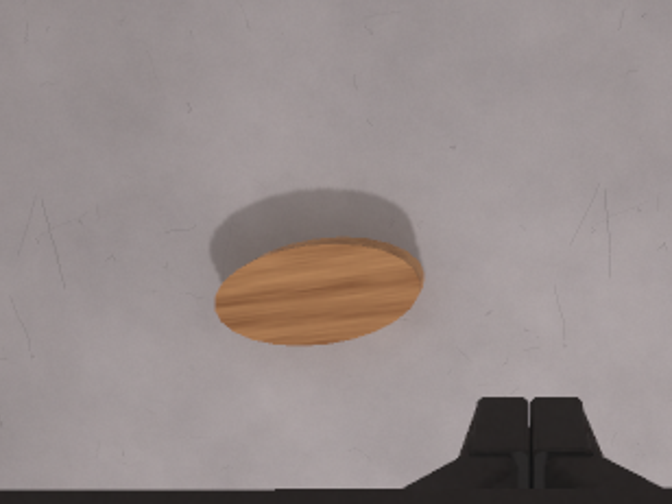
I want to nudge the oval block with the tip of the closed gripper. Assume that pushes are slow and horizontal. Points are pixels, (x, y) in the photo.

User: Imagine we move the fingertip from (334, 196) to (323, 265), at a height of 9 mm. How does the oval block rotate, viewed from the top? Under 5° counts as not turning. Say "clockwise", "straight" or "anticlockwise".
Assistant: straight

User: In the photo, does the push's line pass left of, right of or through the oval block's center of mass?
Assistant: Through it

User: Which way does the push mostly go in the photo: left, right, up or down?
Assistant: down
